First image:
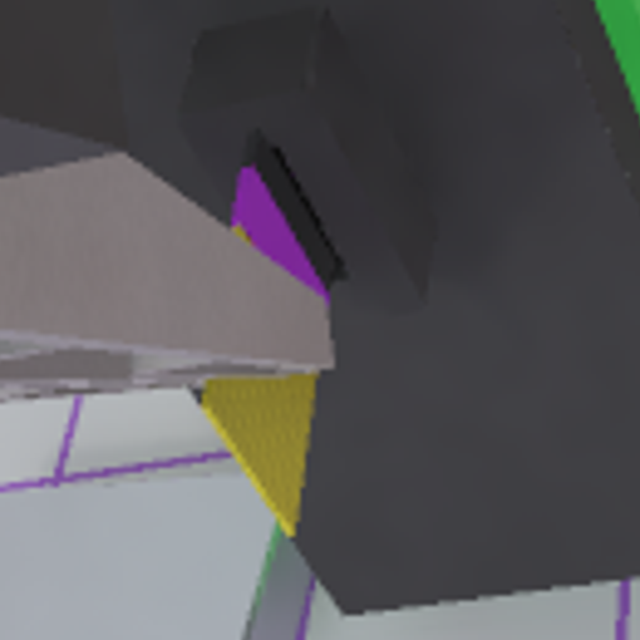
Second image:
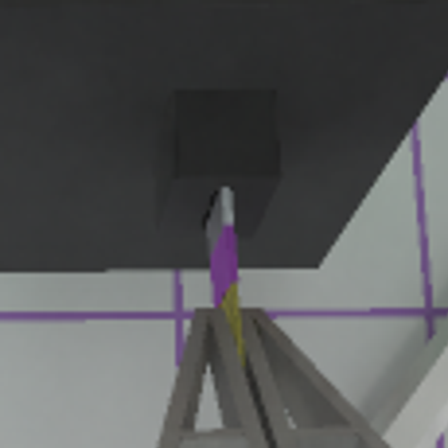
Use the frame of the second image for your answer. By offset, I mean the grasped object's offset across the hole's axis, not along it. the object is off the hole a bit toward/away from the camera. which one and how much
toward, 2 mm
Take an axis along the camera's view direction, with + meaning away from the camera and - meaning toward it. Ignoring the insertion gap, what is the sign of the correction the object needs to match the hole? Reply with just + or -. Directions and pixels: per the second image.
+
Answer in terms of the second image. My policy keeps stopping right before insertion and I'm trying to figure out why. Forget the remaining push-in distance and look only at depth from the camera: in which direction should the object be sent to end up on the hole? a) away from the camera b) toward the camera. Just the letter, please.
a
